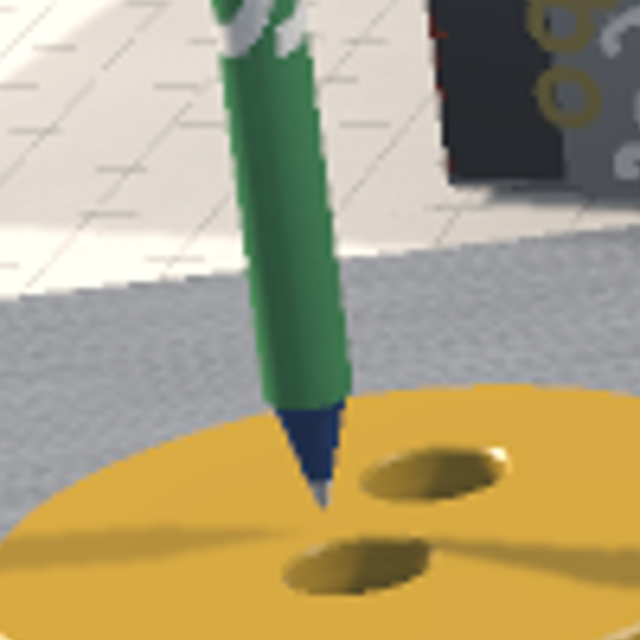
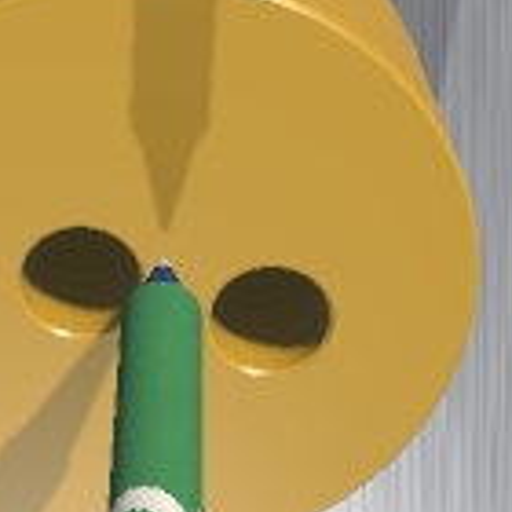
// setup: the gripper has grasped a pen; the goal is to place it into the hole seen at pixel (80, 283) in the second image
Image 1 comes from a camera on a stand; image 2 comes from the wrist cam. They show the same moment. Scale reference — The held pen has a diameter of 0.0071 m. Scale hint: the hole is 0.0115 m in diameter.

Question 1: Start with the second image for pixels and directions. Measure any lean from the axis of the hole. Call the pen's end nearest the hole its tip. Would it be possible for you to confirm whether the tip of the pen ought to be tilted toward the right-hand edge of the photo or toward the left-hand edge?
It ought to be tilted toward the left-hand edge.
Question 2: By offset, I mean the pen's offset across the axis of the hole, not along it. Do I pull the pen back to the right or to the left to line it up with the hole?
left
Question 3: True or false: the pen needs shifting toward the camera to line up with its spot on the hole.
False
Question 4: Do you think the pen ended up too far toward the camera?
Yes
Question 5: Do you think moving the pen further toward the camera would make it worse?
Yes
